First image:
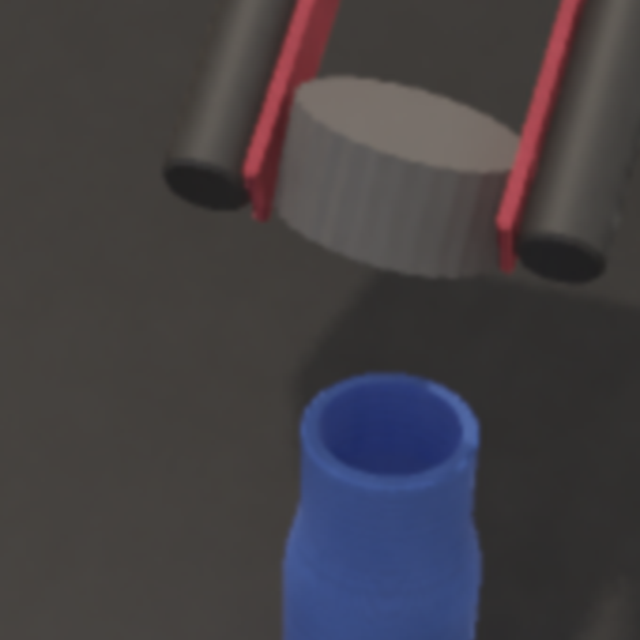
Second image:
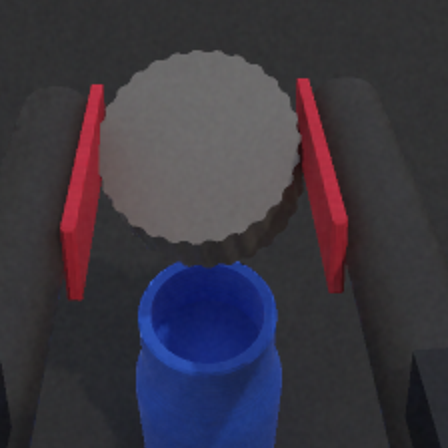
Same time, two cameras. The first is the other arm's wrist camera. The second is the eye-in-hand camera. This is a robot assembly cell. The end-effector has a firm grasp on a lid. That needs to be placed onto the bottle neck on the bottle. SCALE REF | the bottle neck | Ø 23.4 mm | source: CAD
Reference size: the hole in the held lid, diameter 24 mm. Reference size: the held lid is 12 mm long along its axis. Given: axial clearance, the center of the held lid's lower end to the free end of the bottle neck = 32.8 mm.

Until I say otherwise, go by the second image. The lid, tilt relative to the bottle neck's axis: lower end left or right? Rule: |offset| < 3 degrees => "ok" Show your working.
Lower end at (208, 174)
10 mm back along its center line: (199, 149)
If it were straight, that would be at (207, 129)
The difference has a component of 9.3 px left
At about 7.35 px/mm, that's 9.3 / 7.35 = 1.3 mm
Its tail end leans asin(1.3 / 10) = 7° that way, so its lower end points right
=> Right

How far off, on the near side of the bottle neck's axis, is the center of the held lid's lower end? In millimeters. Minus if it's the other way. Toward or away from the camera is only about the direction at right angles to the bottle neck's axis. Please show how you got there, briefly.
The second image: lower end at (208, 174), bottle neck at (207, 312)
The first image: lower end at (387, 227), bottle neck at (390, 428)
Let g be the gap along the axis, d the offset away from the second image's camera, and s the offset to the right in the second image
s ≈ 0.7 mm
In the second image it looks 19.8 mm out along the axis: 0.5 g + 0.87 d = 19.8
In the first image it looks 23.0 mm out along the axis: 0.77 g - 0.62 d + 0.16 s = 23.0
Solving: g = 32.8 mm, d = 3.9 mm
=> -3.9

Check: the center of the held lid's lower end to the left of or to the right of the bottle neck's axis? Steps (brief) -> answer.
Lower end at (208, 174), bottle neck at (207, 312)
Gap along the axis ≈ 32.8 mm
Pushed straight on, it lands at (211, 292)
Its miss has a component of 3.9 px right
Scale that way ≈ 5.92 px/mm
Offset = 3.9 / 5.92 = 0.7 mm
=> Right

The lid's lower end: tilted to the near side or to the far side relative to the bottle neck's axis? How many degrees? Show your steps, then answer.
If it were straight, the lid would be seen about 38° from end-on
It's seen about 21° from end-on
Its tail end leans 38 - 21 = 17° to the near side, so its lower end points to the far side
=> 17 degrees to the far side

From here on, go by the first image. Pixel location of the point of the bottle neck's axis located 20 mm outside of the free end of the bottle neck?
(397, 300)

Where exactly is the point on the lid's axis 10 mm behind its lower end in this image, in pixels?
(408, 143)

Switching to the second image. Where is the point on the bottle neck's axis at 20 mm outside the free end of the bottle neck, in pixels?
(206, 247)

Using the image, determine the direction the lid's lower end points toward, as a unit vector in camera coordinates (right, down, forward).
[0.19, 0.41, 0.89]

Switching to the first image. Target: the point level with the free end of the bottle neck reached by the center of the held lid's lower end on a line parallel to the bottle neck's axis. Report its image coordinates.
(376, 445)

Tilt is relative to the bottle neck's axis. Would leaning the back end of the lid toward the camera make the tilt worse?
No

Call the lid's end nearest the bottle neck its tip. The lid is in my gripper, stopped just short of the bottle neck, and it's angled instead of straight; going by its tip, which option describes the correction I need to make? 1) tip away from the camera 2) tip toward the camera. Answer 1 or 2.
1
